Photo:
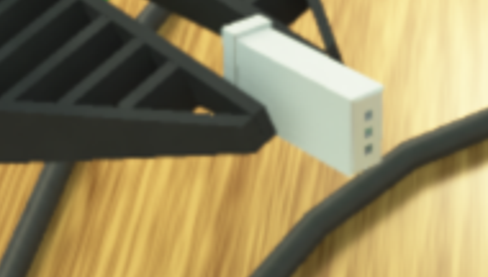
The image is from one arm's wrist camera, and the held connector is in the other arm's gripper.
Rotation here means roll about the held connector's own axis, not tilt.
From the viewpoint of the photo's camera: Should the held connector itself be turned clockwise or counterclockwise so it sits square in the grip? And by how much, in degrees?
24° counterclockwise

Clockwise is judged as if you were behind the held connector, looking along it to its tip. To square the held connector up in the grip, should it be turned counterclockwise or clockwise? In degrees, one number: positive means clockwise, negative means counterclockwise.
+24
